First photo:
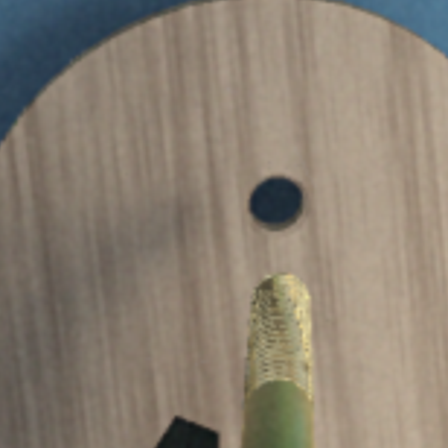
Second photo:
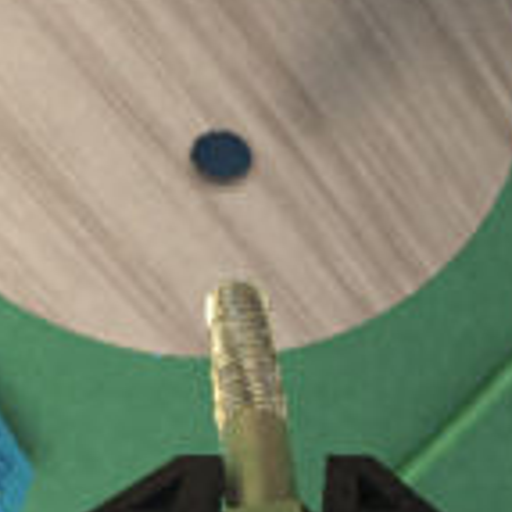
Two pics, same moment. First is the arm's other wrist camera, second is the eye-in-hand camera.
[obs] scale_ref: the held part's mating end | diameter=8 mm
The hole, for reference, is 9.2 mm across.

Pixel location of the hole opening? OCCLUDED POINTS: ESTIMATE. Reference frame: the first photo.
(277, 206)

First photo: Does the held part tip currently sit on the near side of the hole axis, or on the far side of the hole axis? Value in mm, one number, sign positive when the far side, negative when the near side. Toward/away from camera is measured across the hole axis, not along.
-4.6

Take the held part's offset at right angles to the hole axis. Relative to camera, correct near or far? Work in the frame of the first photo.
Far

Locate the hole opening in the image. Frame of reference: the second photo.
(221, 161)

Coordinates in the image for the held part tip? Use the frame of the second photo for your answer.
(237, 303)

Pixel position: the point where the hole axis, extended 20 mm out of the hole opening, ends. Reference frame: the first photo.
(292, 267)

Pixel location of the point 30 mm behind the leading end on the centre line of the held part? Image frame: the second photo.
(256, 453)

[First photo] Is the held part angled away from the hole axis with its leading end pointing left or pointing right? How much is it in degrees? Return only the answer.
right, 5.9°

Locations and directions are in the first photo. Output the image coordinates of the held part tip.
(280, 300)

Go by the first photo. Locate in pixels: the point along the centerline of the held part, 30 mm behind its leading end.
(278, 431)

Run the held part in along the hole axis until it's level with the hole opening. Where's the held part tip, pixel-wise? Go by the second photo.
(255, 171)

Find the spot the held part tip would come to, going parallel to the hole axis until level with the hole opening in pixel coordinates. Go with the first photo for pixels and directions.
(255, 184)

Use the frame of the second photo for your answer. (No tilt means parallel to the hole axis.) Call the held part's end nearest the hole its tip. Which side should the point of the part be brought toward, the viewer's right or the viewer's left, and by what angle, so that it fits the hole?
The viewer's right, 8.0°

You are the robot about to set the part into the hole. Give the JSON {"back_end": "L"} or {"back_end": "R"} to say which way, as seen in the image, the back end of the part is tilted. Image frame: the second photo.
{"back_end": "R"}
